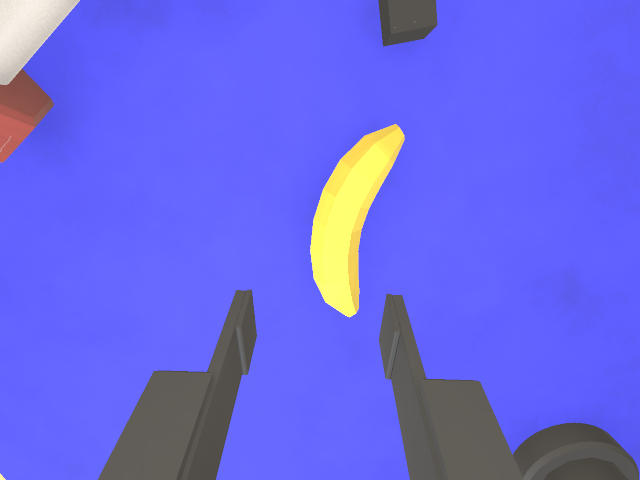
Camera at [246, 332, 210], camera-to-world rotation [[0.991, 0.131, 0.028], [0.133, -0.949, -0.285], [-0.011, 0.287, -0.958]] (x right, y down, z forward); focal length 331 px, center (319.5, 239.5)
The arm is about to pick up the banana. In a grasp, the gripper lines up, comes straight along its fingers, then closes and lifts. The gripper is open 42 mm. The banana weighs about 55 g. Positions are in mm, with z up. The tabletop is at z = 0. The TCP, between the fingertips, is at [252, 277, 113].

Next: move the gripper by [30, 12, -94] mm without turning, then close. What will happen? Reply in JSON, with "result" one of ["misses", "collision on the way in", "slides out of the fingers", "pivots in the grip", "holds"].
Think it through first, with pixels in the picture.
Open fingertips: [338, 223] and [408, 225]
Their height above the table: 18 mm
Way in: a finger hits the banana at [336, 247].
Answer: {"result": "collision on the way in"}

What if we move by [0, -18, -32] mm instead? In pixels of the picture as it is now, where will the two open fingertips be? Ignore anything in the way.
[266, 311] and [362, 314]

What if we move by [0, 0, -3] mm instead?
[256, 308] and [380, 312]

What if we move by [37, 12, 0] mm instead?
[371, 295] and [501, 299]

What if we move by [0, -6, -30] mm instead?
[268, 290] and [367, 293]
